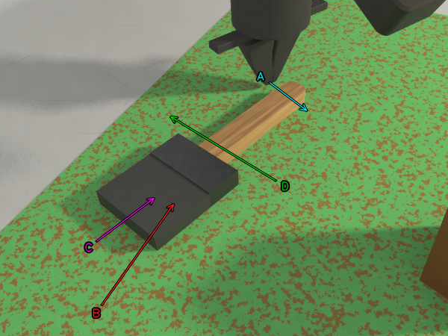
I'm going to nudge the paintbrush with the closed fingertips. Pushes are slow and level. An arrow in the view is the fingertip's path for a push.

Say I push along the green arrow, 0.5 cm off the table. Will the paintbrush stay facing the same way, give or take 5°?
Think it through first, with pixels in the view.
The push goes from (275, 180) to (170, 116).
In the view, it goes mostly left.
The center of mass is at (202, 162).
The push's line passes above the center of mass.
Pushing left, above the center of mass, turns it counterclockwise.
Answer: No.
